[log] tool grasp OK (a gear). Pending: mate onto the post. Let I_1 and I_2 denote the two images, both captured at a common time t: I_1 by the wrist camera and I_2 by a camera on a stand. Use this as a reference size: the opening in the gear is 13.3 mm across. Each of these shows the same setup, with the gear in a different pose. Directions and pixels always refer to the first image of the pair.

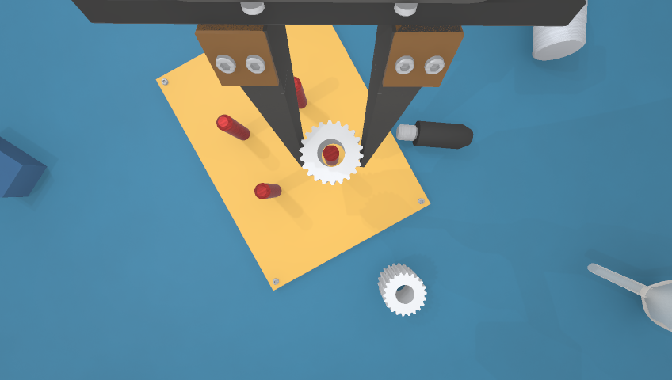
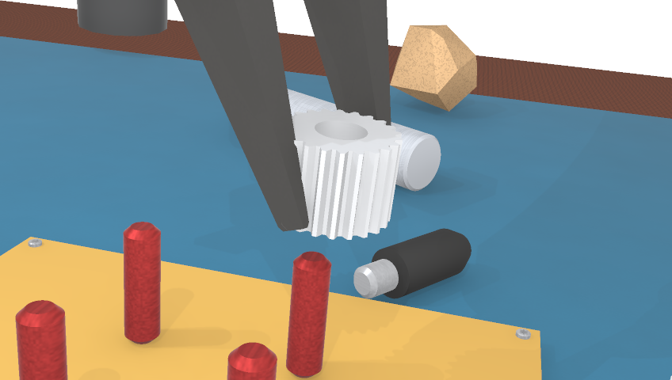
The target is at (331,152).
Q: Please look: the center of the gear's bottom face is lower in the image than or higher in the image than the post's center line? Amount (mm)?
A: 3.6 mm lower
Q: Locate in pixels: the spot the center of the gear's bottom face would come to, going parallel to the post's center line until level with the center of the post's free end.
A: (333,158)
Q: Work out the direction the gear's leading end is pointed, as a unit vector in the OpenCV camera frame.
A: [0.04, -0.08, 1.00]
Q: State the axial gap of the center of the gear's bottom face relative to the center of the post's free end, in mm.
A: 13.9

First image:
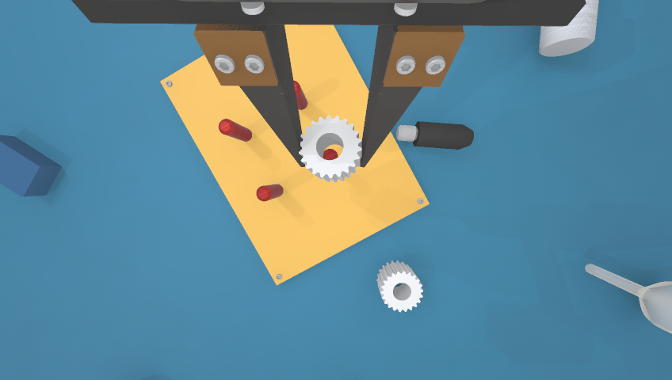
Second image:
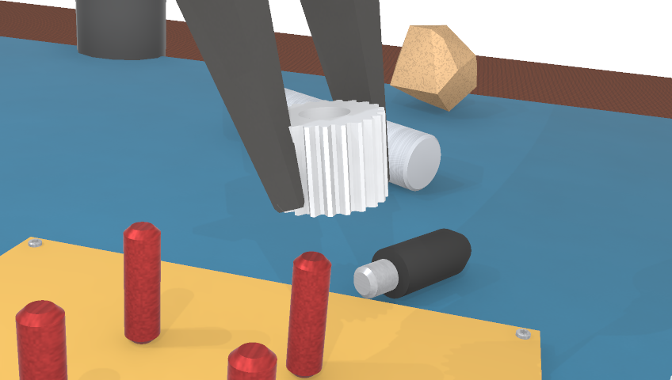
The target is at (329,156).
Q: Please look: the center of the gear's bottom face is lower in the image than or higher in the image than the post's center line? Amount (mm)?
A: 0.9 mm lower
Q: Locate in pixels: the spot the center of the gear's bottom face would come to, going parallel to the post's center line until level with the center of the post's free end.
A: (335,157)
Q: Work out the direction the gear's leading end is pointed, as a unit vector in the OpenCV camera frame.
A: [0.10, 0.07, 0.99]
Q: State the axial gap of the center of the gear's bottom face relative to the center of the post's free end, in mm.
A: 16.6

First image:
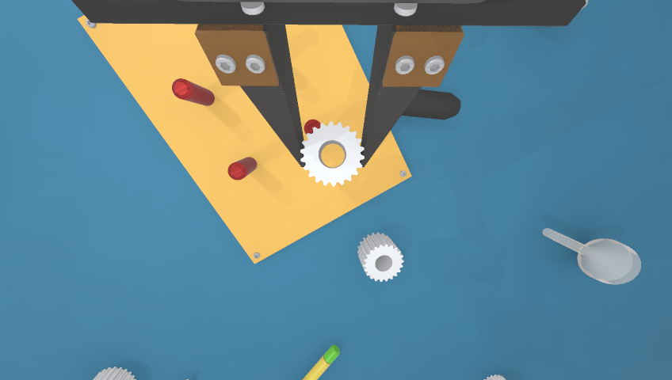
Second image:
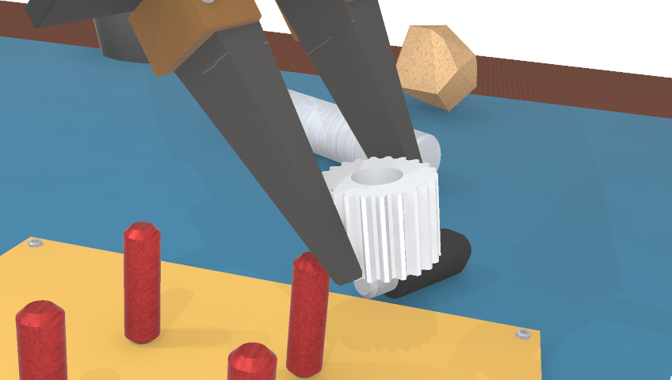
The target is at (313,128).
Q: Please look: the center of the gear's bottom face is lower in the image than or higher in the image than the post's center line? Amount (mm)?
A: 14.8 mm lower
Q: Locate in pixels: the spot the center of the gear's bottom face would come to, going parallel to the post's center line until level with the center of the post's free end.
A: (332,155)
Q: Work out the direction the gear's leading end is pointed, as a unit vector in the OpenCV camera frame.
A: [0.00, -0.11, 0.99]
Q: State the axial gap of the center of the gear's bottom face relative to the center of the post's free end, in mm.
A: 2.7

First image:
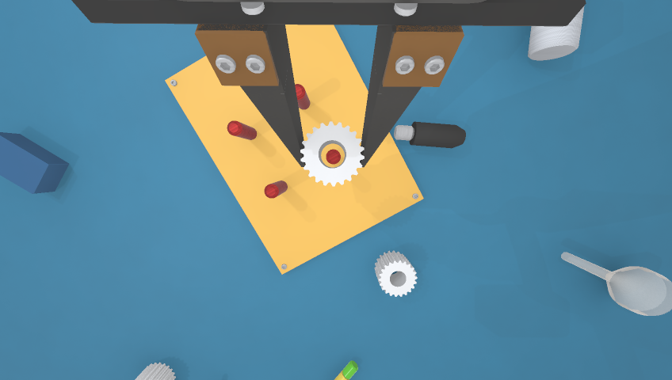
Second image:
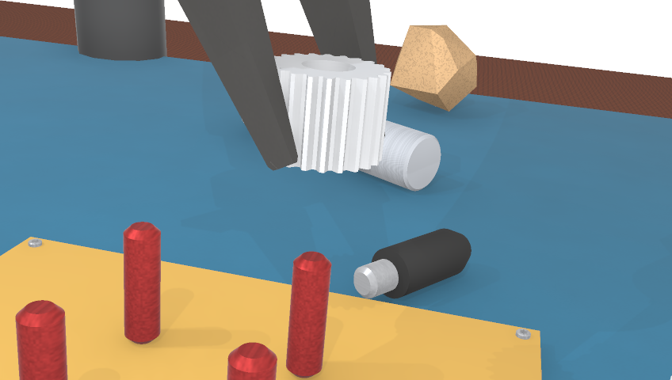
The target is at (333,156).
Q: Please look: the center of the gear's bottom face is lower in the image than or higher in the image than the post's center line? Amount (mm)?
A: 0.0 mm
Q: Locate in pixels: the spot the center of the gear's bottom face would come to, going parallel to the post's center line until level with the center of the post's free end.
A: (333,156)
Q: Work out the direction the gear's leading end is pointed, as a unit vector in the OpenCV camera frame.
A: [0.00, -0.11, 0.99]
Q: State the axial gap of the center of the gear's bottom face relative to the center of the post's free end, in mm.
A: 28.9
